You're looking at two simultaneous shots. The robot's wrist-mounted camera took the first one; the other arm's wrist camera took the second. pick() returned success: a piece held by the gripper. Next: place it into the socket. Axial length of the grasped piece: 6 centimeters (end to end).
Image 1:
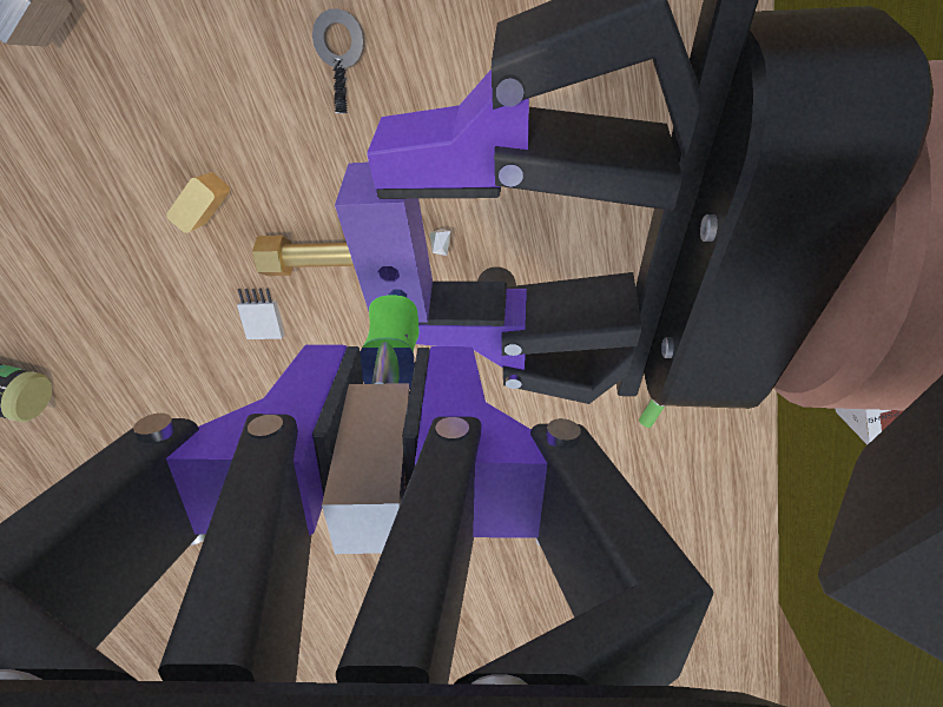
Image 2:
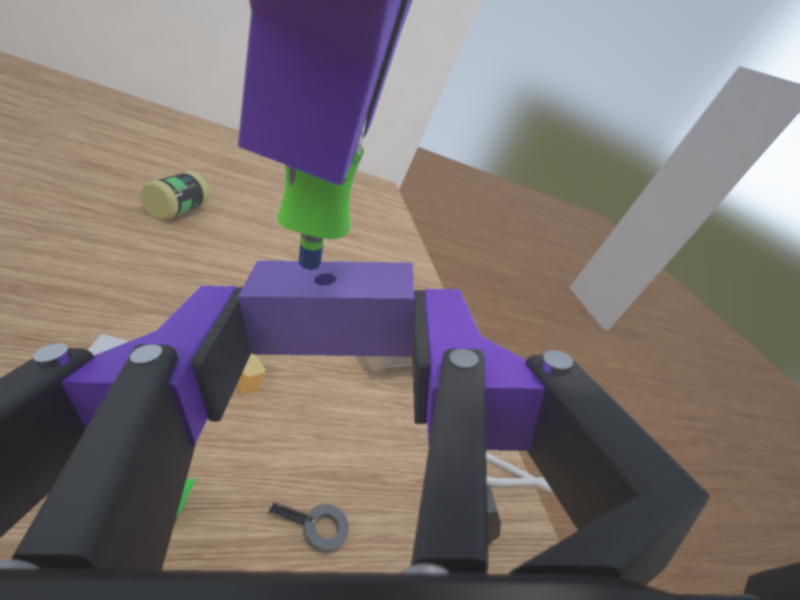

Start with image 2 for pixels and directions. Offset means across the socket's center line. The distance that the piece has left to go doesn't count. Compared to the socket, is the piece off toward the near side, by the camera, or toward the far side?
Toward the near side, 1.7 mm.
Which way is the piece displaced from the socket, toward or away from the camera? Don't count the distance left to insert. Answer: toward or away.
toward
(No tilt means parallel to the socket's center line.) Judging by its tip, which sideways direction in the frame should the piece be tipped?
Right
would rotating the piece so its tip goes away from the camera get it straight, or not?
no
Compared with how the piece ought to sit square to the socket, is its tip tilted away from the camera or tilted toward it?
Away from the camera
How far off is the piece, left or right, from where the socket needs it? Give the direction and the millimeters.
2.8 mm left
